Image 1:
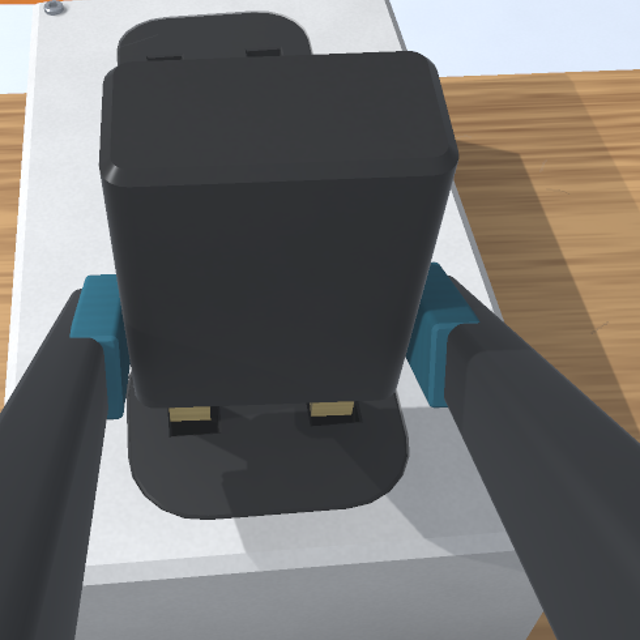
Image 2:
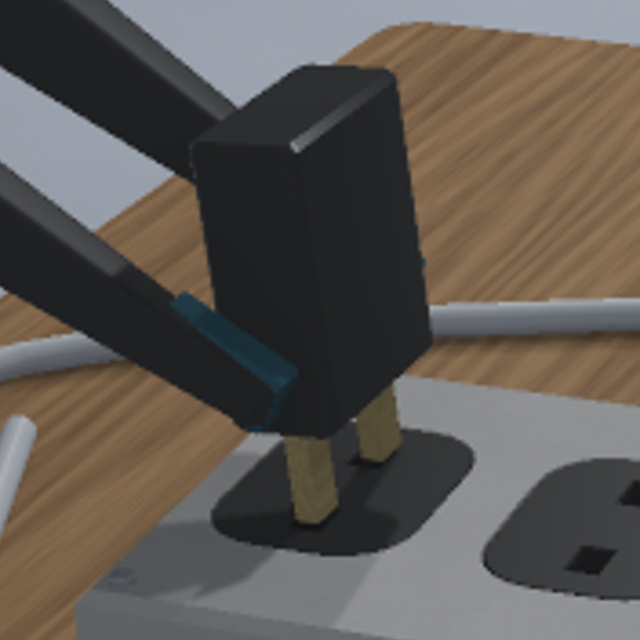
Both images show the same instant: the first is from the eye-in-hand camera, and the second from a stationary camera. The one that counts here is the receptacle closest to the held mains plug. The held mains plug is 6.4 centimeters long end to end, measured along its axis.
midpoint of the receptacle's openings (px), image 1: (264, 413)
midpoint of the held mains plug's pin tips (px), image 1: (259, 408)
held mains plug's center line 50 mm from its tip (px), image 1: (270, 198)
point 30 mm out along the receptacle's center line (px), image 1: (268, 291)
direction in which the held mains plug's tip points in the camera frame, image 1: [0.03, 0.60, 0.80]
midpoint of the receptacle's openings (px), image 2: (344, 486)
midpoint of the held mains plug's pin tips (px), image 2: (350, 483)
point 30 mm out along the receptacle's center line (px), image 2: (330, 314)
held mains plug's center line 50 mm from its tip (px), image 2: (307, 191)
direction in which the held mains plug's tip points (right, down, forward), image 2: [0.11, 0.93, 0.36]
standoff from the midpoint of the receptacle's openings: 0 mm
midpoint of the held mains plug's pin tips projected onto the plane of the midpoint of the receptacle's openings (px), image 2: (350, 485)
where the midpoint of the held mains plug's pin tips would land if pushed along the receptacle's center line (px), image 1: (259, 409)
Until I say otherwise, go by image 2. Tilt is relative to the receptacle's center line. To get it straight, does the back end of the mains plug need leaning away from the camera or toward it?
Toward the camera
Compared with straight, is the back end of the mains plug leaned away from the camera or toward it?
Away from the camera
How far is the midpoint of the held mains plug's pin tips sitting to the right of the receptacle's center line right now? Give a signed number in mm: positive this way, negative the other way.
+1
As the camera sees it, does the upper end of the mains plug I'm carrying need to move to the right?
Yes
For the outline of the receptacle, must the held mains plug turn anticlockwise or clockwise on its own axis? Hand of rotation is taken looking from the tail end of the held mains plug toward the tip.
anticlockwise
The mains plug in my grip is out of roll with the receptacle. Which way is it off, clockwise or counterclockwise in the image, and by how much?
Clockwise, by 2.7°.
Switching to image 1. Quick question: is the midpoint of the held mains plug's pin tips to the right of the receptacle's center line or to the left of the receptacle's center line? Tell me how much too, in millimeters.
left, 1 mm
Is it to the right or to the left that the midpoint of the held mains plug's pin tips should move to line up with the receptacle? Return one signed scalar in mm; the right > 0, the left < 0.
+1
